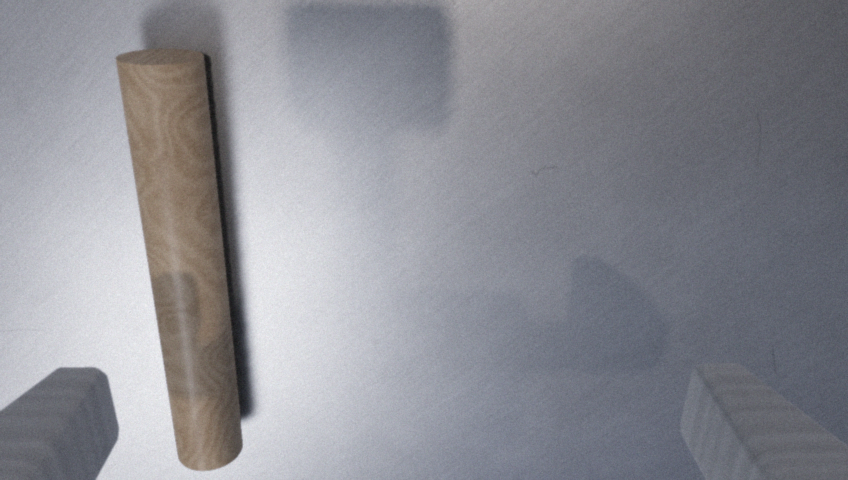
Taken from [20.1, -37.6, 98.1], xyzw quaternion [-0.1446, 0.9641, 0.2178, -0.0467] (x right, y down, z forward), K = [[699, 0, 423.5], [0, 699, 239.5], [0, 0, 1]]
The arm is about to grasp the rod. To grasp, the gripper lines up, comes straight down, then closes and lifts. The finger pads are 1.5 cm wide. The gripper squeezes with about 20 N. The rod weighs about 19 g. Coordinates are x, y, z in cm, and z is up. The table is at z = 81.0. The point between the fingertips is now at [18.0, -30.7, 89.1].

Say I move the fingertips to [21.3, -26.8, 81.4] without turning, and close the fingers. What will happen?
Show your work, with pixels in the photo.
Open fingertips: [78, 305] and [415, 304]
Their height above the table: 0.4 cm
Way in: clear.
The fingers overlap it by 1.5 cm from their tips.
Width at the pads: 1.9 cm
Once gripped, the pads press on it head-on.
Weight: about 19 g
Center of mass: [188, 278], 1.1 cm horizontally from the middle of where it's gripped
The pads can hold that.
Answer: It's held firmly, and lifts cleanly.

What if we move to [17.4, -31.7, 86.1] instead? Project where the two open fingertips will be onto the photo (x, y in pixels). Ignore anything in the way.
[209, 270] and [681, 269]

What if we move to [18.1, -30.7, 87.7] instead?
[139, 351] and [655, 349]
